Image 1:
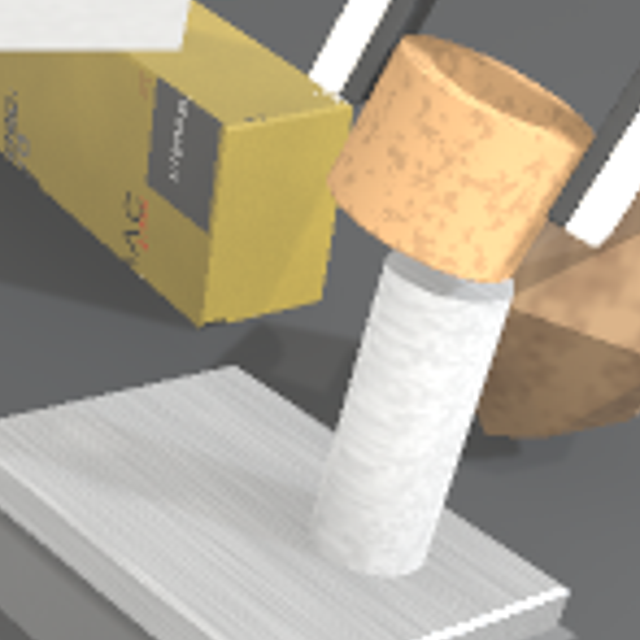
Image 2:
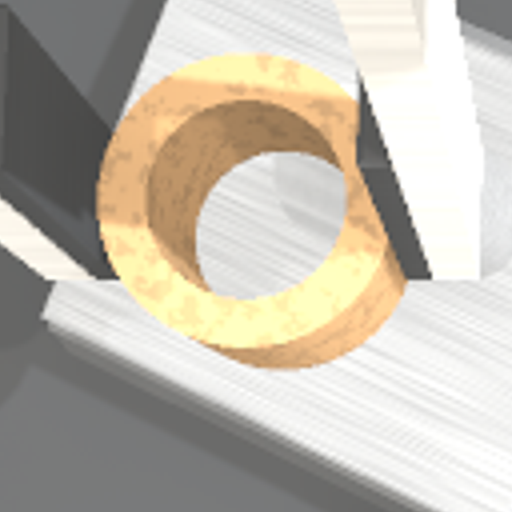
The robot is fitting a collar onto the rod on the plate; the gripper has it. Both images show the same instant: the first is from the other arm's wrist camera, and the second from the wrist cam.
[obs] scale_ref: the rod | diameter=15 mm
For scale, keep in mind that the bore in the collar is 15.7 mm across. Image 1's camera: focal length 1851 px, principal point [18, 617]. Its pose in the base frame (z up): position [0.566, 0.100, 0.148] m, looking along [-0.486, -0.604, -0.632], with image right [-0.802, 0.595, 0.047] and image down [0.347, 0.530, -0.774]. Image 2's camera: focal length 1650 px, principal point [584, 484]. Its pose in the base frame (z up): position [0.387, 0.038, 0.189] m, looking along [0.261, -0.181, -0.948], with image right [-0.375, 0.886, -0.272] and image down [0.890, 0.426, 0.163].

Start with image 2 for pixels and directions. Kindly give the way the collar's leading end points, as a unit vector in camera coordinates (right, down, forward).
[0.00, 0.04, 1.00]
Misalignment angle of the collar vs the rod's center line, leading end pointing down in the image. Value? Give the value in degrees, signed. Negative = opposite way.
9
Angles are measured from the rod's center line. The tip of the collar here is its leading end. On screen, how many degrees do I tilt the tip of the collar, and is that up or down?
9°, up
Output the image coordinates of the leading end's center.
[284, 239]
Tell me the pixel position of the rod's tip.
[349, 166]
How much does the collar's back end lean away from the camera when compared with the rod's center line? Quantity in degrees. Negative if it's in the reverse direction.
-11
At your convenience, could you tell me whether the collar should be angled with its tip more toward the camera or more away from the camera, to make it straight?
Toward
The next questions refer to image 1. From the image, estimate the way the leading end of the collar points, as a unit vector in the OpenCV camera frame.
[-0.38, 0.74, 0.55]
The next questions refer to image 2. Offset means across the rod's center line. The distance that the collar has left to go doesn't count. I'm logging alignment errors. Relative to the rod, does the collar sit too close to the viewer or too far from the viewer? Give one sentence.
It sits too far from the viewer.
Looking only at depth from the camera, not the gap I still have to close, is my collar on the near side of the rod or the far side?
It's on the far side.
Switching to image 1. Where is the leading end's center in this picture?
[419, 225]
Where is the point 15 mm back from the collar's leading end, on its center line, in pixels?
[489, 104]
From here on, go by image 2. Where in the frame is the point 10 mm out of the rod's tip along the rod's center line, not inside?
[307, 149]
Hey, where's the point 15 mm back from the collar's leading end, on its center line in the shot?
[250, 204]
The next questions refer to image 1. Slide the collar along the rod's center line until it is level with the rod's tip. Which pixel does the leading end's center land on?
[402, 282]
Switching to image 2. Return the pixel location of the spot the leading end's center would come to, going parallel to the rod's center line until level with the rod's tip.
[314, 247]
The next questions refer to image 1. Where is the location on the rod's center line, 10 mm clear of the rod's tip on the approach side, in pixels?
[475, 191]
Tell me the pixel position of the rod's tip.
[450, 273]
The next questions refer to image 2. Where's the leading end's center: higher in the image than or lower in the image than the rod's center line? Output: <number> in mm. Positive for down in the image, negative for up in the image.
8
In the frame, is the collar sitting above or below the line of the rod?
Below
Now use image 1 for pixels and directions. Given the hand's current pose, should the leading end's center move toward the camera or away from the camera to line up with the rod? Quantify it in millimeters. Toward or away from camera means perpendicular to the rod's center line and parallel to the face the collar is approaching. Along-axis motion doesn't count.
away, 6 mm
